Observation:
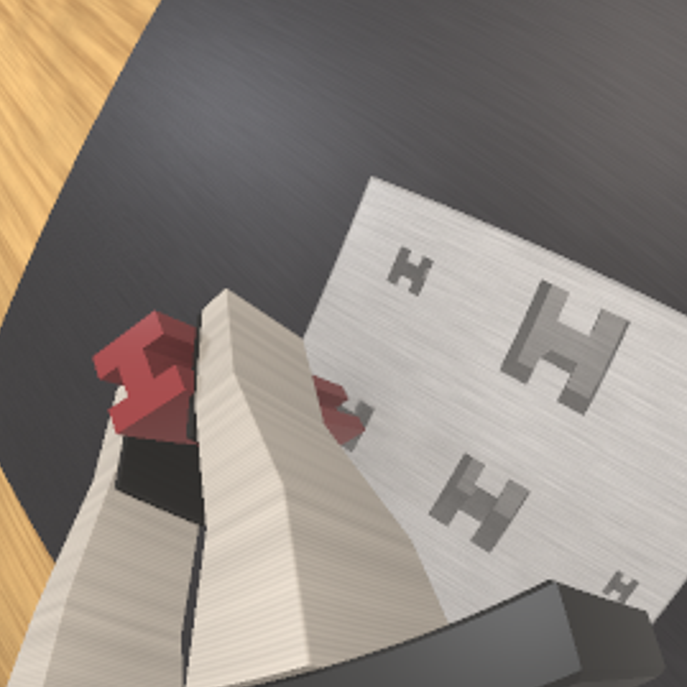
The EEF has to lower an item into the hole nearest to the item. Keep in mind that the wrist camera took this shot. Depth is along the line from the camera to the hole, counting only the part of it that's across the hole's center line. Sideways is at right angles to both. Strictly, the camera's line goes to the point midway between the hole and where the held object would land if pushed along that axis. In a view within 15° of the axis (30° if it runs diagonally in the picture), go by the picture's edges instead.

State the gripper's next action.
Swing the item's tail end 11.3° down in the image and 10.9° away from the camera, pivoting on its tip. Turn it 28.1° counterclockwise, as seen from its tail end. Then guide it straight in.

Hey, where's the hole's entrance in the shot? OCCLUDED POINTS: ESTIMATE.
(341, 418)

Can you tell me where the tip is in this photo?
(332, 421)

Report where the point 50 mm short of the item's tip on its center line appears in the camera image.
(219, 394)

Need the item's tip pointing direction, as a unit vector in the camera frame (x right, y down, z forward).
[0.50, 0.34, 0.79]

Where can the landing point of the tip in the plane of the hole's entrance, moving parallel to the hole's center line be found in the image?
(341, 418)

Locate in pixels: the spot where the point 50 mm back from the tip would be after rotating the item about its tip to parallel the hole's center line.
(189, 466)

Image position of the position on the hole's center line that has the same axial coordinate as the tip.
(331, 421)

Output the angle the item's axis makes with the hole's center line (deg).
15.6°
